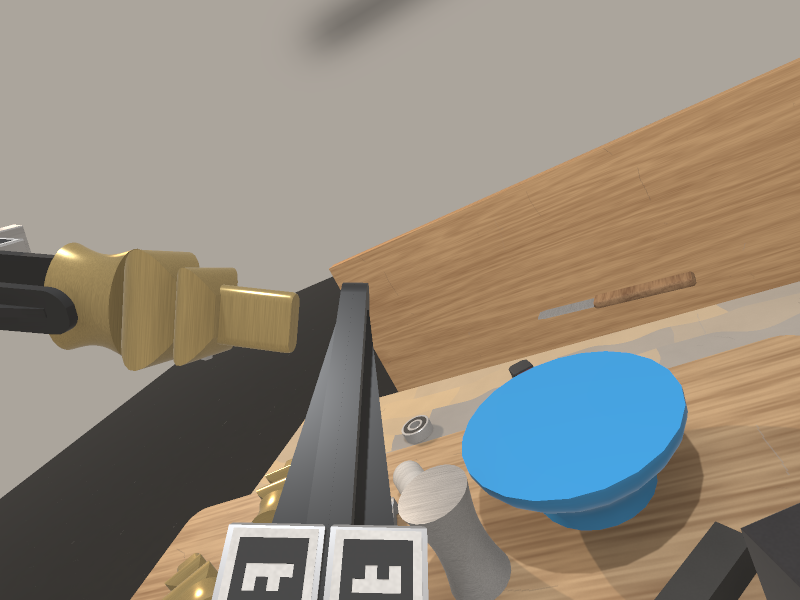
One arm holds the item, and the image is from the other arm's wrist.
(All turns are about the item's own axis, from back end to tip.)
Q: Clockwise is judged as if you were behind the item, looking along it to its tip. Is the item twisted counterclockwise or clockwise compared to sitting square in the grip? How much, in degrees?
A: Counterclockwise, 19 degrees
